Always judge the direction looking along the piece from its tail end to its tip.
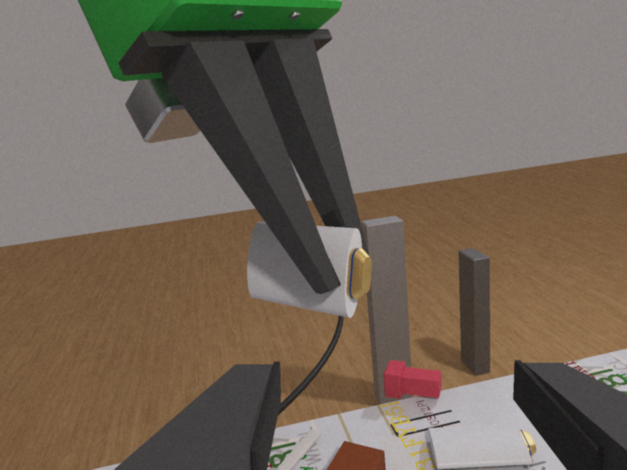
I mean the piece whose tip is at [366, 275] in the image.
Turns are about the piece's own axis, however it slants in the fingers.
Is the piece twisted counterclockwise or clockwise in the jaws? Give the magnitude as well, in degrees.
Counterclockwise, 19 deg
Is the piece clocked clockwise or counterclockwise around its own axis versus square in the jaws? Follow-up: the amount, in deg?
Counterclockwise, 19 deg
